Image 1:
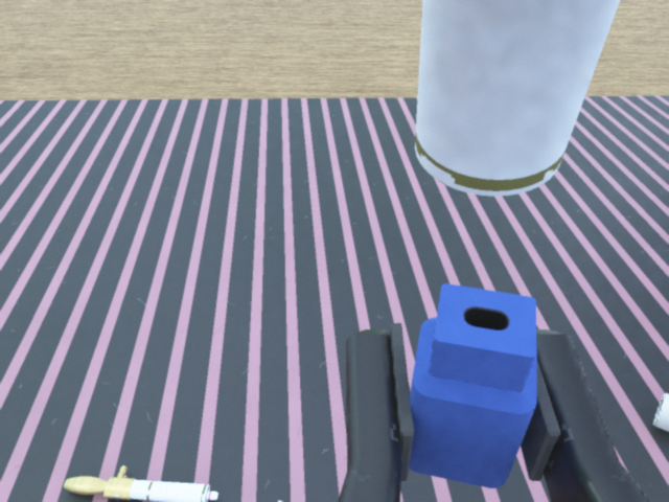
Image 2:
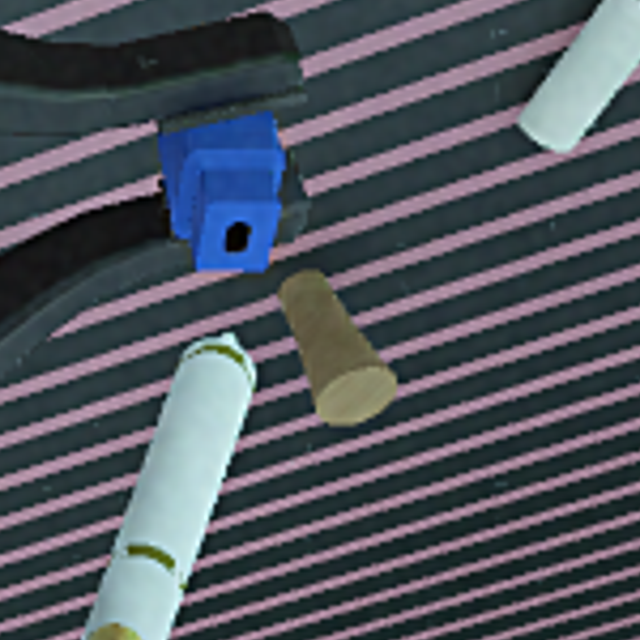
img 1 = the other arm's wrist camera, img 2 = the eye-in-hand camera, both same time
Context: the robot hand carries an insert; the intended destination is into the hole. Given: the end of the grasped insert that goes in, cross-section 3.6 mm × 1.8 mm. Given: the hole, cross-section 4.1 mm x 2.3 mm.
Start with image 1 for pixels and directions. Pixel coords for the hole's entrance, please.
(486, 318)

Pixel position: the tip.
(479, 185)

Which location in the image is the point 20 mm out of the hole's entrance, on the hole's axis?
(529, 139)

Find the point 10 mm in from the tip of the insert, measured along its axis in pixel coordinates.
(498, 91)

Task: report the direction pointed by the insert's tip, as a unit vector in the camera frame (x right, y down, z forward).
[0.10, 0.43, 0.90]

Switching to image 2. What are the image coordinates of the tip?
(227, 343)

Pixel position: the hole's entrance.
(237, 238)

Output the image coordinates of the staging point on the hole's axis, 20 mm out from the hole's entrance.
(268, 379)

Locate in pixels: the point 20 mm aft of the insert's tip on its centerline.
(173, 498)

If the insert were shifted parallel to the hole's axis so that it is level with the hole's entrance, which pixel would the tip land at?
(201, 214)

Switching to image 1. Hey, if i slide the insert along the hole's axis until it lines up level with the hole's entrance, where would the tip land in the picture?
(449, 346)

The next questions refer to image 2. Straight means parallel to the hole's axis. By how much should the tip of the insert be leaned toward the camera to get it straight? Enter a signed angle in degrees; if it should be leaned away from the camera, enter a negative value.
7°

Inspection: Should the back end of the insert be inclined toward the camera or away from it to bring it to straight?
The back end should be inclined 7° away from the camera.

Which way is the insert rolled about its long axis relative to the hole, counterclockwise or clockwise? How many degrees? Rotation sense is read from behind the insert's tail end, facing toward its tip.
0 degrees

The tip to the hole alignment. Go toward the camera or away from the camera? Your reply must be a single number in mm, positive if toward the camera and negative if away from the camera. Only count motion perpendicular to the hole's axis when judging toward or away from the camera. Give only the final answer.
-4.2

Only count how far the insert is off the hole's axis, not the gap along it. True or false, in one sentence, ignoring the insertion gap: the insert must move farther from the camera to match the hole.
True, it must move farther from the camera.

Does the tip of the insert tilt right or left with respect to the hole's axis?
Right

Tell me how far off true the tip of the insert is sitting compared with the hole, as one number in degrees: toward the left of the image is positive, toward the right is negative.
-20°
